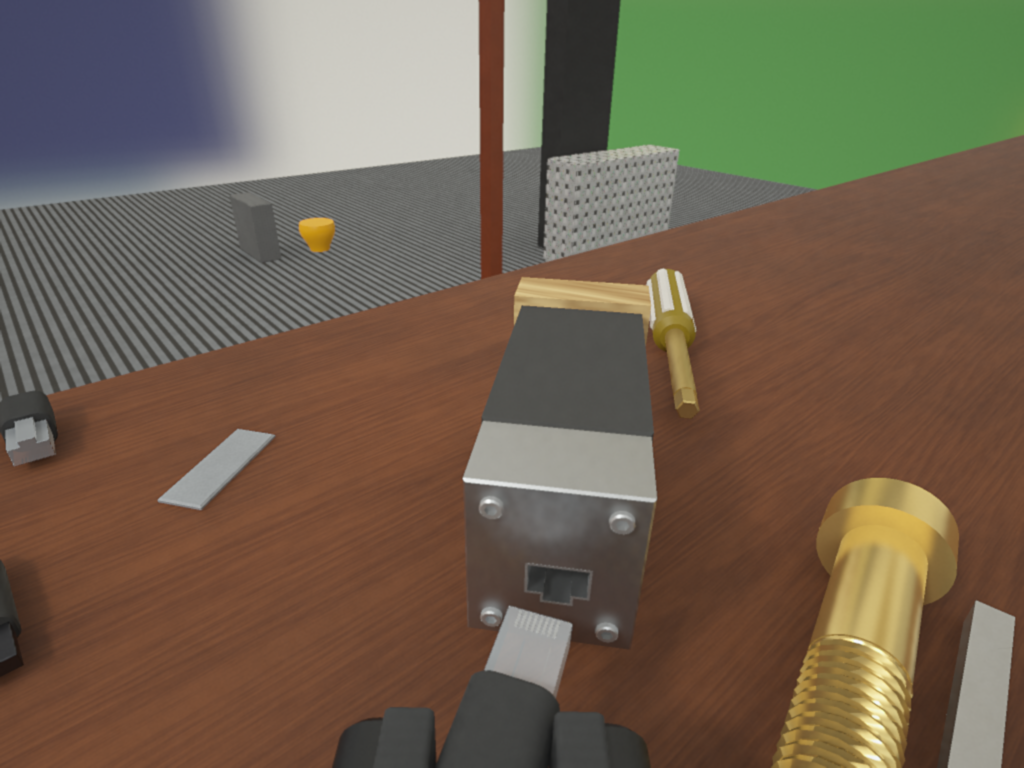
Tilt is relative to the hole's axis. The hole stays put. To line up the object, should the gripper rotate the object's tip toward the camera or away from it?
Rotate the tip 2° away from the camera.

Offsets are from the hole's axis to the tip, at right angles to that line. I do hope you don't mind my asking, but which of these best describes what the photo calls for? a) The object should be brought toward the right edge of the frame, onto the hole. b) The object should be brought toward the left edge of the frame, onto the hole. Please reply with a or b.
a

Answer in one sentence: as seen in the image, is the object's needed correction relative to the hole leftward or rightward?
Its needed correction is rightward.

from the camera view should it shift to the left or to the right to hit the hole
to the right

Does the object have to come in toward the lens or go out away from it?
out

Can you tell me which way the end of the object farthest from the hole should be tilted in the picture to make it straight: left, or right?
Right

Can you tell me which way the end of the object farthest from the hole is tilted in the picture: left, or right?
Left
